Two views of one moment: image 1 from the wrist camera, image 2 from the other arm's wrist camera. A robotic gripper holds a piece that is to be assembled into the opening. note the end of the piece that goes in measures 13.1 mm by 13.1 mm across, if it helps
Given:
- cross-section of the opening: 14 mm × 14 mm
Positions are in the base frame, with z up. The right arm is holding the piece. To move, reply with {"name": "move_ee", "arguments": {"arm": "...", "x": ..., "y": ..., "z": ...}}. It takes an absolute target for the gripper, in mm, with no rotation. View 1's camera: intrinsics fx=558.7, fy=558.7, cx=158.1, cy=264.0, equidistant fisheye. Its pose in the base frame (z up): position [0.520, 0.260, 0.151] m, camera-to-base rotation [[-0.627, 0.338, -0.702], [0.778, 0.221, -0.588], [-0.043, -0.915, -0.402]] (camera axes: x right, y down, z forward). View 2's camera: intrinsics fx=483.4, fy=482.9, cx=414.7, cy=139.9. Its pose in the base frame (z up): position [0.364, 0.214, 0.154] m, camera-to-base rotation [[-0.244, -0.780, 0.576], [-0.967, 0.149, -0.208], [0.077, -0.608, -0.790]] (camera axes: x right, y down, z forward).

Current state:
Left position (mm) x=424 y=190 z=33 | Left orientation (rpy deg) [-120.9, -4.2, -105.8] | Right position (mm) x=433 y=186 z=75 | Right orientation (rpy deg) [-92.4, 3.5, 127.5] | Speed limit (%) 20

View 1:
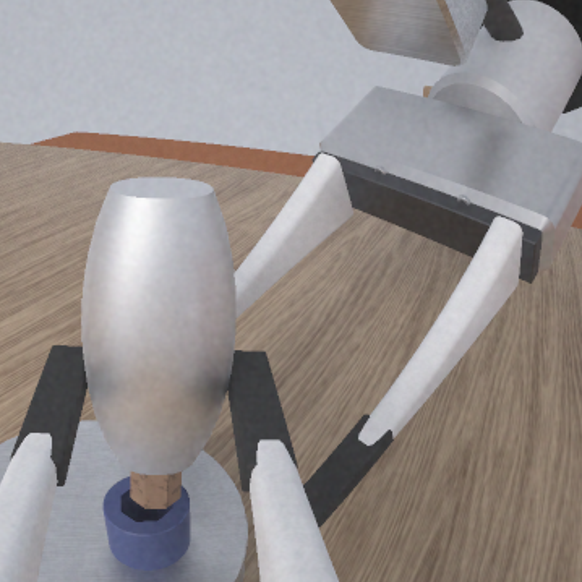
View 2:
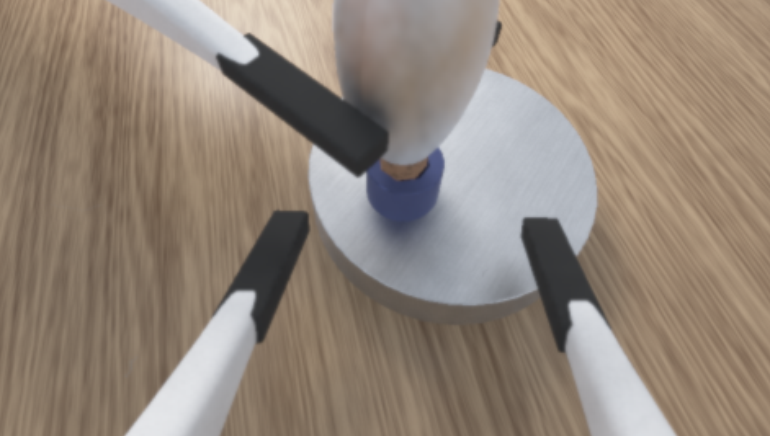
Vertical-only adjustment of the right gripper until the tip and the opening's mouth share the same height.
{"name": "move_ee", "arguments": {"arm": "right", "x": 433, "y": 186, "z": 72}}
